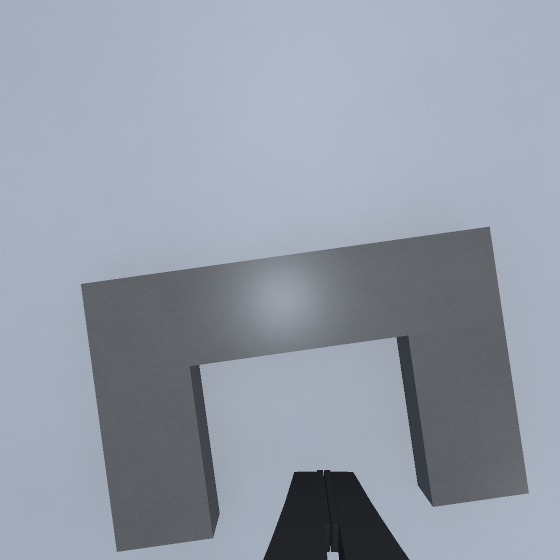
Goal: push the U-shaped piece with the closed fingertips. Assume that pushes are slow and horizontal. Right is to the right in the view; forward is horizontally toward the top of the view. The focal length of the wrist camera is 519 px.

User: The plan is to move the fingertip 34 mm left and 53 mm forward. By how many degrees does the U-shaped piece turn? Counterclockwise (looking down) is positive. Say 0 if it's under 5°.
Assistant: -23
